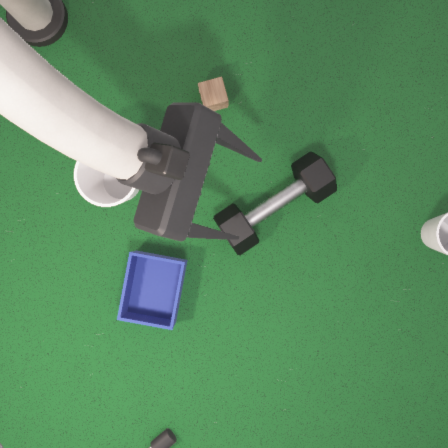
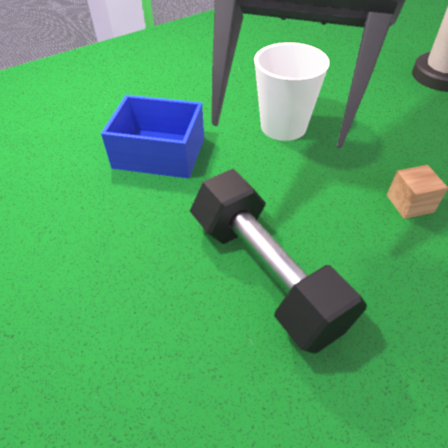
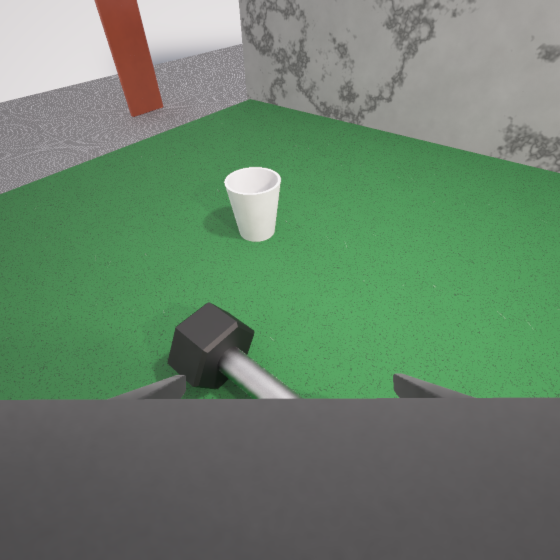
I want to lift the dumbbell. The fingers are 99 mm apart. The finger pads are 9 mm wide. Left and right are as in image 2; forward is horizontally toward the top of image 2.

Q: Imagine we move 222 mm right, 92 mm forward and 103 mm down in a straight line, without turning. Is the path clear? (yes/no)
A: yes
